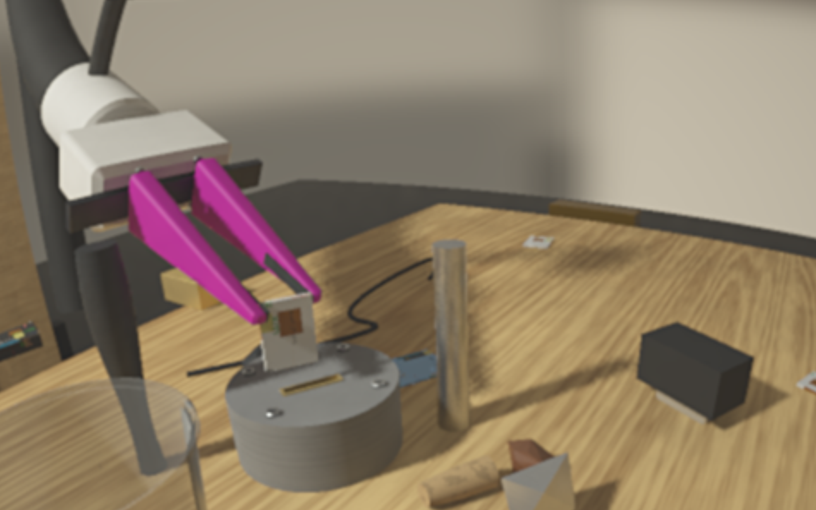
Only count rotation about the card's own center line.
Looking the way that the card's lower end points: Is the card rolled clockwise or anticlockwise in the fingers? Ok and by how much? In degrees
Clockwise, 23°
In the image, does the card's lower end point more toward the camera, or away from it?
Away
